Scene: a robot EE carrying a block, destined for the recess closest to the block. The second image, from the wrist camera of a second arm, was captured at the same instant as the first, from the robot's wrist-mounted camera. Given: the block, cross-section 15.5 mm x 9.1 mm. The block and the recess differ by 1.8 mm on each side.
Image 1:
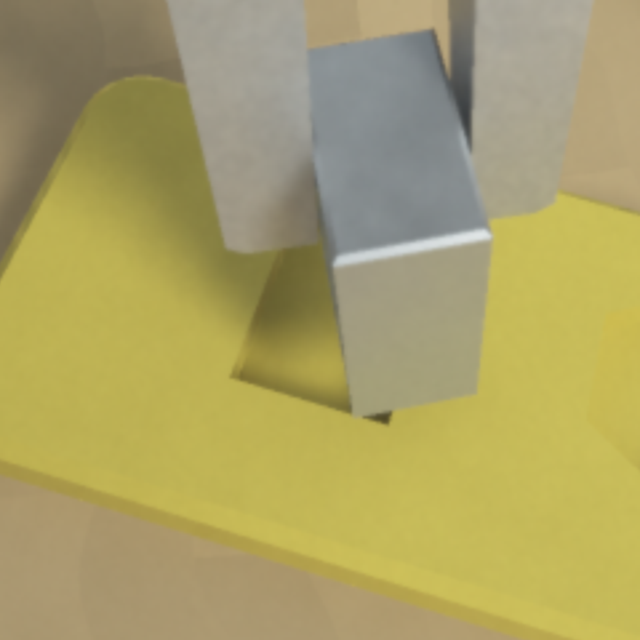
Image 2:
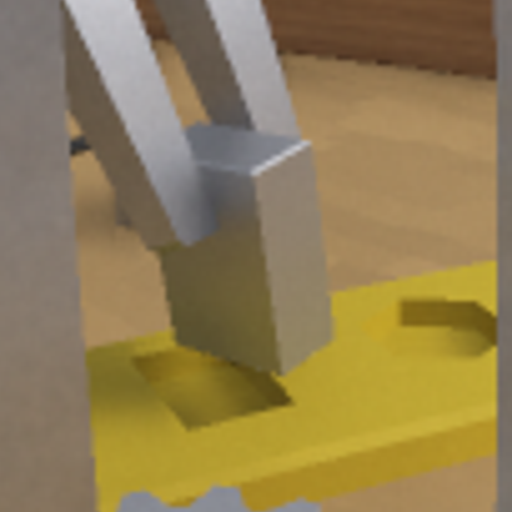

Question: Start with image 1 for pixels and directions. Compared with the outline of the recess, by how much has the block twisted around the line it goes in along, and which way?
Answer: Anticlockwise, 26.6°.

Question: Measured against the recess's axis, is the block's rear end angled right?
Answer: no

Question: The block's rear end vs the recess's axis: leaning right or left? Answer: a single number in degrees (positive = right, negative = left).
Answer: -5.7

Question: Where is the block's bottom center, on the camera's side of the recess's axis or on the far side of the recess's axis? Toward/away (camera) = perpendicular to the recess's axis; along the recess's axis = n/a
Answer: camera's side

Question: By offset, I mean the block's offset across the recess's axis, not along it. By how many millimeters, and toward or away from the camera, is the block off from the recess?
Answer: 3 mm toward the camera.

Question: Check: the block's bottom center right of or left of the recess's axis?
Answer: right

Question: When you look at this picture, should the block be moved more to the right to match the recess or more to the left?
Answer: left

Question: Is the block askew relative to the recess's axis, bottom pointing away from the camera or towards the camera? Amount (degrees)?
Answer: towards, 0.3°

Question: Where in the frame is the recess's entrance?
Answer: [345, 292]

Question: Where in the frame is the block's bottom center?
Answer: [394, 311]

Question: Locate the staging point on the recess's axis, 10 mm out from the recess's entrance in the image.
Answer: [351, 233]

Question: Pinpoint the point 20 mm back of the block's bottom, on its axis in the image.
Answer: [388, 170]

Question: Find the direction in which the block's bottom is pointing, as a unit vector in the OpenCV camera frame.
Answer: [0.02, 0.58, 0.81]

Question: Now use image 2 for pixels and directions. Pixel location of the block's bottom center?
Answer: [254, 344]

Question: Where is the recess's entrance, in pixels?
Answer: [210, 380]

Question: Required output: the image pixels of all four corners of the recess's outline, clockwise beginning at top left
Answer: [129, 359], [230, 335], [297, 403], [187, 431]

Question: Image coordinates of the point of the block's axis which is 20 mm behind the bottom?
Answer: [229, 178]

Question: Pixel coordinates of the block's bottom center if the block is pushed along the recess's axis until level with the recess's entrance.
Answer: [256, 380]

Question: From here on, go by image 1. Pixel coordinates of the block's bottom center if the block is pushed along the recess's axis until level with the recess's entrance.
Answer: [390, 336]

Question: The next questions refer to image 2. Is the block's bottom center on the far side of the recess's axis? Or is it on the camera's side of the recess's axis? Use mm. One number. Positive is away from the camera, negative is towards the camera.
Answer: -1
